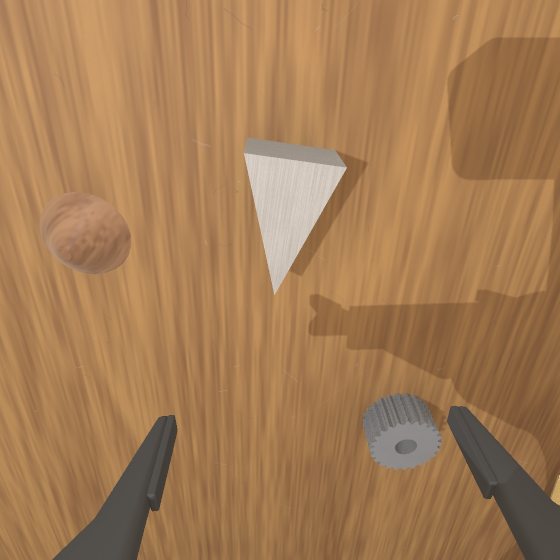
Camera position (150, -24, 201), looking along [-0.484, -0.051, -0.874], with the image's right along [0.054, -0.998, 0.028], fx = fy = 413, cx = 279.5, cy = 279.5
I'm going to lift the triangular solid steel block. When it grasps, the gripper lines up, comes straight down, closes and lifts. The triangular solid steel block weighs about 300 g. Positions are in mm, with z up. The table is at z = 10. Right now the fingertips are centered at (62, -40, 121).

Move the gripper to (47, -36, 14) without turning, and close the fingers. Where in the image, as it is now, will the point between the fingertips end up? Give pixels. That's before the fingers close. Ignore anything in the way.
(281, 277)

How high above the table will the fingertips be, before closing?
4 mm

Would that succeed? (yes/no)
no

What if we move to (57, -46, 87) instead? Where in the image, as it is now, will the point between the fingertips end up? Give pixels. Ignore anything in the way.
(318, 355)

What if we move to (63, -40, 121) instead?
(313, 415)
